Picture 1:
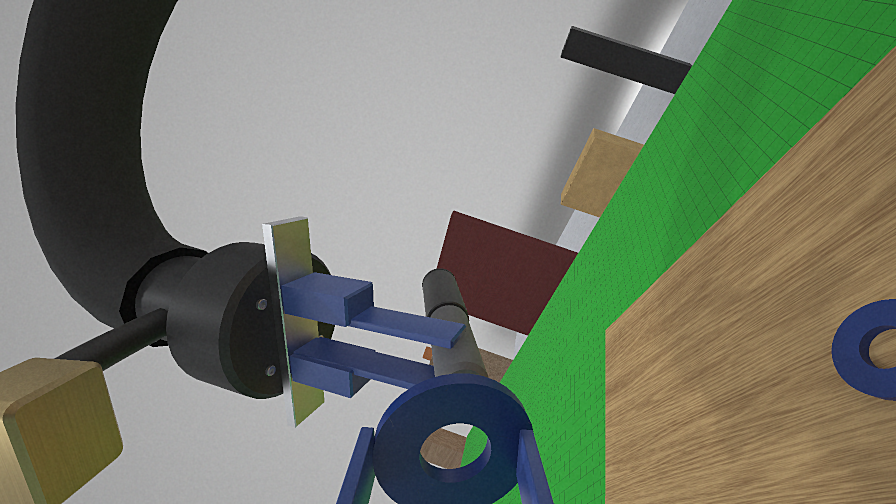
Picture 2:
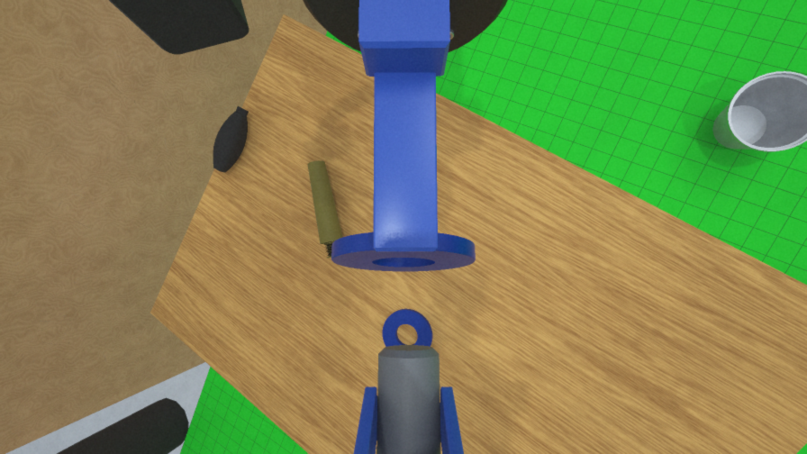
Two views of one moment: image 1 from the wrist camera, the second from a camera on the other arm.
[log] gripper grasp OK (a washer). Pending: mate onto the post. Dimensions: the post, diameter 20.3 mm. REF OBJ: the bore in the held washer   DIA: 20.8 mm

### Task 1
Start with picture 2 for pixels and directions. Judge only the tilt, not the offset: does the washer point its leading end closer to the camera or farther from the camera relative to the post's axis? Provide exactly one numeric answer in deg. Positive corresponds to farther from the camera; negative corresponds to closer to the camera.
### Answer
-1
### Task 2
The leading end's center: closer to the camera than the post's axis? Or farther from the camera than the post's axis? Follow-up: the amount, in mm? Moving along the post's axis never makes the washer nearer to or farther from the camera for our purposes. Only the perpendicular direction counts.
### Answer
7.2 mm closer
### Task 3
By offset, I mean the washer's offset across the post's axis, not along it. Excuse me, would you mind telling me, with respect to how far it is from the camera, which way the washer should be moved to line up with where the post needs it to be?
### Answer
Farther from the camera
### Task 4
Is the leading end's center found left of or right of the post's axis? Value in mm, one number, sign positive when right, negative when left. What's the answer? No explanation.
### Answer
-1.8
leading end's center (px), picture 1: [453, 441]
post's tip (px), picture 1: [463, 388]
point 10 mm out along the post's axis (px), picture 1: [467, 405]
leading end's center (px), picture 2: [403, 262]
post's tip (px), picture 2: [408, 347]
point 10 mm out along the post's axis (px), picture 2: [408, 316]
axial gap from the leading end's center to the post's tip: 27.6 mm
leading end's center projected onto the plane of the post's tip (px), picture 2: [403, 350]
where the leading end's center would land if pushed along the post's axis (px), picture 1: [444, 385]
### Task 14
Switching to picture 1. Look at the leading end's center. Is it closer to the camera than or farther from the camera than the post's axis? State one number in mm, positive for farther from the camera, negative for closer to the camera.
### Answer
-3.0
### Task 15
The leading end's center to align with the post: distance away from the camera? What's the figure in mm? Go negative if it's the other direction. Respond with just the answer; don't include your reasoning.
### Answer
+3.0
